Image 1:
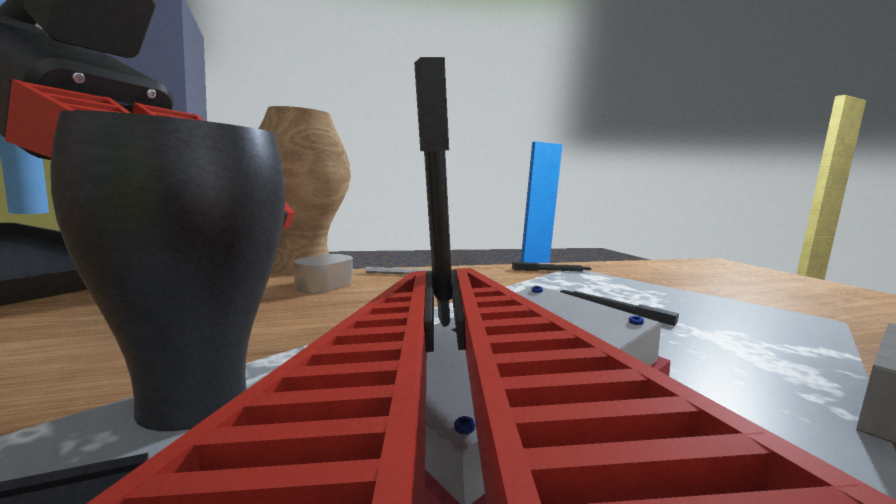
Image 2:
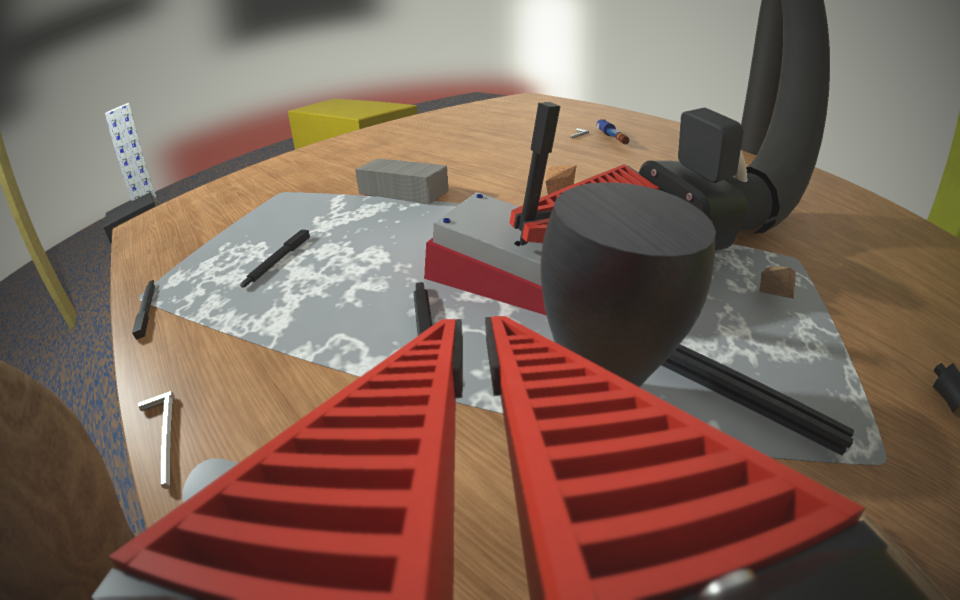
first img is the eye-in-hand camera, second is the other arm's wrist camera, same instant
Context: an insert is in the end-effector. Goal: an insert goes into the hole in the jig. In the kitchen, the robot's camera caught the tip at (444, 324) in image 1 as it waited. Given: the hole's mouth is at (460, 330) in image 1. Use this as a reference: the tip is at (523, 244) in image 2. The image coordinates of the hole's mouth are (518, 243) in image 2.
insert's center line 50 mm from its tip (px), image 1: (435, 167)
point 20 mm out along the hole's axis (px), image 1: (457, 272)
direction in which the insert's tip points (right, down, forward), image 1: [0.05, 0.96, 0.27]
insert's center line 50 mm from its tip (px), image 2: (539, 160)
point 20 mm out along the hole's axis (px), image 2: (523, 212)
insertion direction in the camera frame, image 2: [-0.10, 0.75, 0.66]
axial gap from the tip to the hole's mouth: 2.6 mm
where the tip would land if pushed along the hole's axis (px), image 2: (522, 248)
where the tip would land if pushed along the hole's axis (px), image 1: (445, 331)
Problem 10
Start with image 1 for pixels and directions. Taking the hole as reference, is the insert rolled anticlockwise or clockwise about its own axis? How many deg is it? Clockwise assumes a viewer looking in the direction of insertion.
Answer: Hard to tell from this view: probably between 45° clockwise and 17° clockwise. I'd look again from closer, or from another side.
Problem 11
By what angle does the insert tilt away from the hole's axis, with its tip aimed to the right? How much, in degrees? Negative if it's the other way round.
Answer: 0
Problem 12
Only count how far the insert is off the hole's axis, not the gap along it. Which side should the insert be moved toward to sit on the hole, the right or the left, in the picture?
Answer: right
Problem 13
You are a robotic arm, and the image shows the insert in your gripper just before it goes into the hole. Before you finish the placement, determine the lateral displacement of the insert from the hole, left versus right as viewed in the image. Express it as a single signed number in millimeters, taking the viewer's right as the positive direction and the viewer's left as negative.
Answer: -5.0 mm
